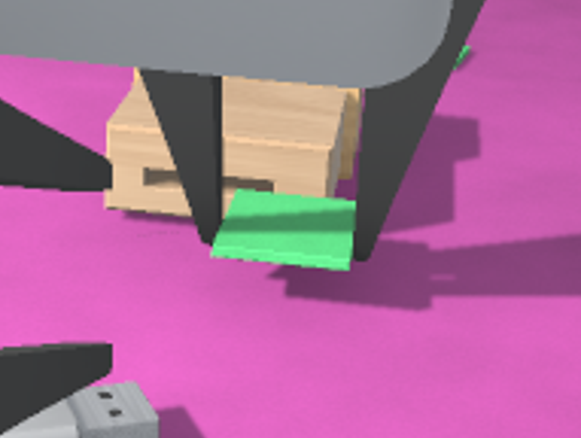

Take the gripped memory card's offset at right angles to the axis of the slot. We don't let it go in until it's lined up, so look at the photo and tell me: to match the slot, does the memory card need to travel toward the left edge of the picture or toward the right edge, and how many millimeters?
Toward the left edge, 17.4 mm
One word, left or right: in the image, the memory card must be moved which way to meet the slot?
left
